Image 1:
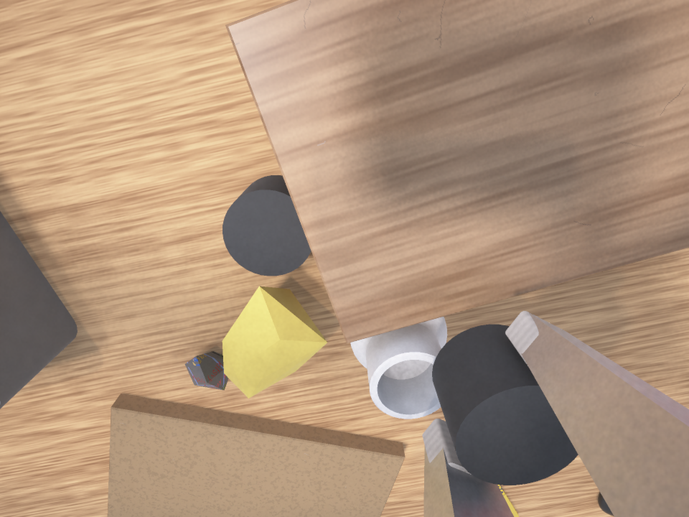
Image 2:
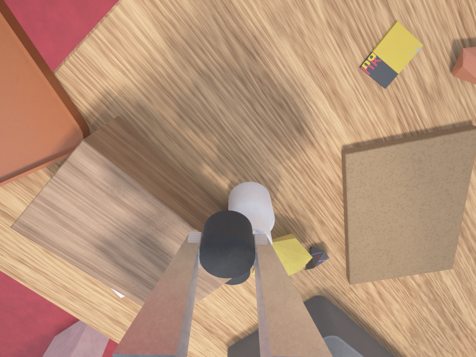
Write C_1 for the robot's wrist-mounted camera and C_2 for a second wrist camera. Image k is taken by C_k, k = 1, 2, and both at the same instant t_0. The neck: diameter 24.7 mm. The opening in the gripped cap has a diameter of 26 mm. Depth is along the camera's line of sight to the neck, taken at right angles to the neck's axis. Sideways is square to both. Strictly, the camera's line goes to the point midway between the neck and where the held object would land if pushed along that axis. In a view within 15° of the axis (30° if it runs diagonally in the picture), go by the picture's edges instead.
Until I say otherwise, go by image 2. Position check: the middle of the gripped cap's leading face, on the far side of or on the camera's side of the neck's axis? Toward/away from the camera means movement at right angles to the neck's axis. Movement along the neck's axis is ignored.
camera's side
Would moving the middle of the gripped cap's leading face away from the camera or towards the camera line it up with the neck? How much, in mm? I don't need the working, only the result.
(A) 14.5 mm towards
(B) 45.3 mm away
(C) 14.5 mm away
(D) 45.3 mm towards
C
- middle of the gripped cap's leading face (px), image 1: (484, 369)
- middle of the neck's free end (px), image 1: (411, 388)
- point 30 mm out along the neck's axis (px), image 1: (434, 479)
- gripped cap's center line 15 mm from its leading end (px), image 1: (505, 408)
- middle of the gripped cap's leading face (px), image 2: (228, 230)
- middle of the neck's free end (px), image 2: (253, 244)
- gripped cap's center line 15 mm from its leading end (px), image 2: (227, 246)
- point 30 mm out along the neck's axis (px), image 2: (256, 281)
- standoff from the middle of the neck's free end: 2.6 mm
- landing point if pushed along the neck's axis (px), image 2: (228, 227)
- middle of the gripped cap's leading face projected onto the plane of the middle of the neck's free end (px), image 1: (481, 363)
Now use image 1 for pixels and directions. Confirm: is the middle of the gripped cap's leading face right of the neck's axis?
yes
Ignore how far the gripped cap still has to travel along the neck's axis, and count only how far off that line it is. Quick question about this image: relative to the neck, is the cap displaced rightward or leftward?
It's displaced rightward.
